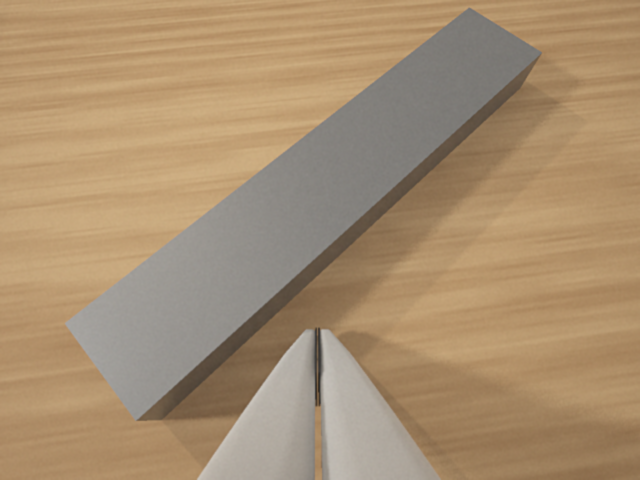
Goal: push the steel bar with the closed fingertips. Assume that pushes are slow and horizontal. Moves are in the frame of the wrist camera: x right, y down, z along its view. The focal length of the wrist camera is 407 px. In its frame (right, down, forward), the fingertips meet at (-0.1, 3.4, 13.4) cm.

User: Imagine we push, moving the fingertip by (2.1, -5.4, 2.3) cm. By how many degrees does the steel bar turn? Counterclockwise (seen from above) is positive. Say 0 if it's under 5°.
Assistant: 0
